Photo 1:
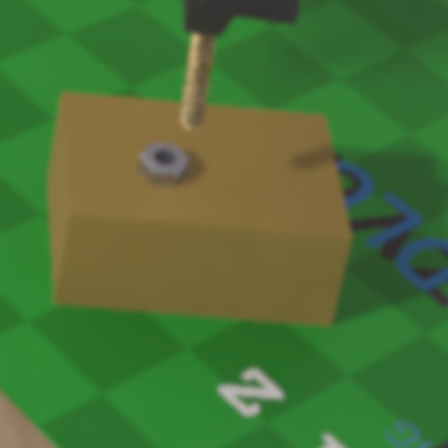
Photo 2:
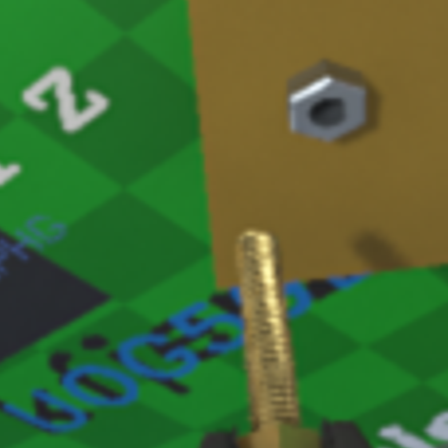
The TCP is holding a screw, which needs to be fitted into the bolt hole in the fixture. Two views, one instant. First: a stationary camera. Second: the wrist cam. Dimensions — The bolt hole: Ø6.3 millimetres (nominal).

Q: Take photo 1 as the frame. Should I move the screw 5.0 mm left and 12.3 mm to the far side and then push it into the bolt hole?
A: Not yet. Tilt the screw's tail end 2 degrees right, pivoting on its tip. Then make that move, and guide it straight in.
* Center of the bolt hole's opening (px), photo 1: [165, 157]
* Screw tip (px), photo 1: [191, 122]
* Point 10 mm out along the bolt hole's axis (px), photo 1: [171, 126]
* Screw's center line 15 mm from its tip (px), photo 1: [198, 74]
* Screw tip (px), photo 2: [257, 243]
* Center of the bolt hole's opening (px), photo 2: [328, 112]
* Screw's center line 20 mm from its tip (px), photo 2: [269, 360]
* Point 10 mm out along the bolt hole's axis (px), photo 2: [339, 159]
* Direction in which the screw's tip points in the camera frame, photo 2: [0.00, -0.54, 0.84]
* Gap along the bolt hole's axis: 22.1 mm
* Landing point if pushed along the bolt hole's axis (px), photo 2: [244, 132]
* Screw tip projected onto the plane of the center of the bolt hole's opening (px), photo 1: [178, 190]
